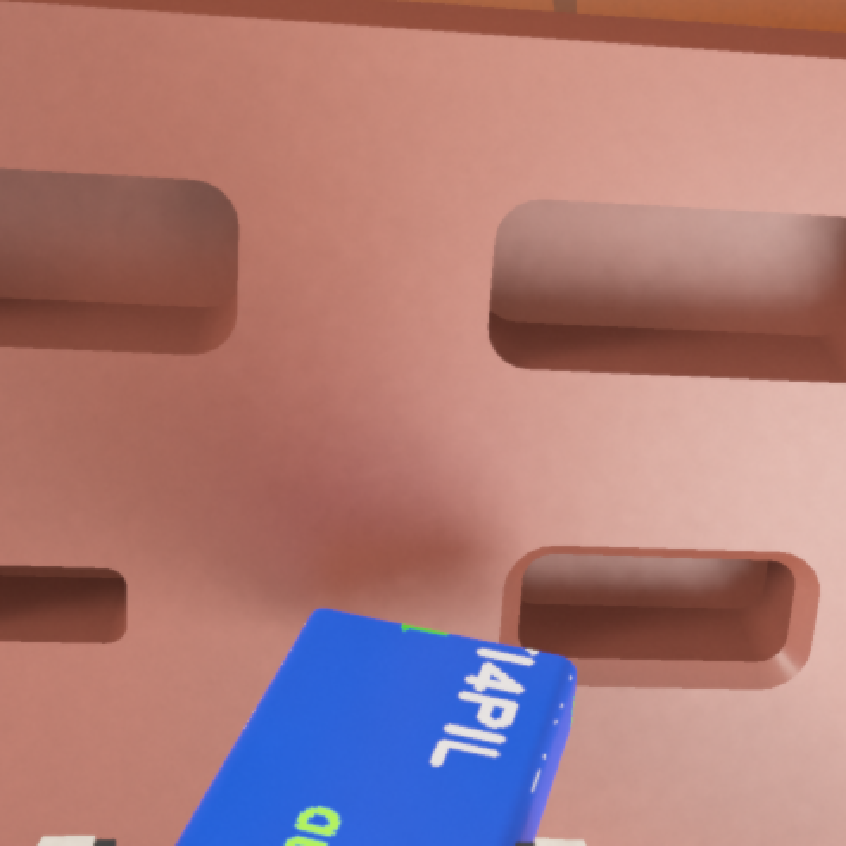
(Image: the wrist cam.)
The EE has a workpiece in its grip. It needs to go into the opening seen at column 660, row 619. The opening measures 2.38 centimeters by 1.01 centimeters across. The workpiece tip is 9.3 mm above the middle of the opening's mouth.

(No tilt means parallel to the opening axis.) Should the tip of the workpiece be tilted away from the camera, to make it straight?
Yes

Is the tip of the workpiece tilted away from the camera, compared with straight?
No

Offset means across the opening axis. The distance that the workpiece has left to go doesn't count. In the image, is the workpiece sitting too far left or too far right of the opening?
Left

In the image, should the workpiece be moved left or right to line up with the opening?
Right

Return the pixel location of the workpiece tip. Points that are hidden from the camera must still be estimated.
(439, 672)

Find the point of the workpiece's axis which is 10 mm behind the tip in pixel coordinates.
(402, 755)

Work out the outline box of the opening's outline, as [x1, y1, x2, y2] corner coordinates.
[517, 563, 803, 673]

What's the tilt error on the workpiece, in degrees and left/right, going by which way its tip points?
19° right

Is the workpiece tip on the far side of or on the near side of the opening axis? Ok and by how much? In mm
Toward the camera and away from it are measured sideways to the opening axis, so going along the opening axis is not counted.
near side, 5 mm

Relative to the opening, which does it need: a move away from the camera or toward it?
away

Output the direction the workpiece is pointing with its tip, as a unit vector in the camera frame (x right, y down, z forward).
[0.21, -0.44, 0.87]

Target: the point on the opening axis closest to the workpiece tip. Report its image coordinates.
(678, 678)

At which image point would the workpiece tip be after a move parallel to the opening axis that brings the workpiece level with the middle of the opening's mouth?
(435, 612)

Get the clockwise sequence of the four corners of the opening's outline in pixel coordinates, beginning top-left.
(526, 563), (803, 570), (788, 673), (517, 667)

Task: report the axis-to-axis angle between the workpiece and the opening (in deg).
19°
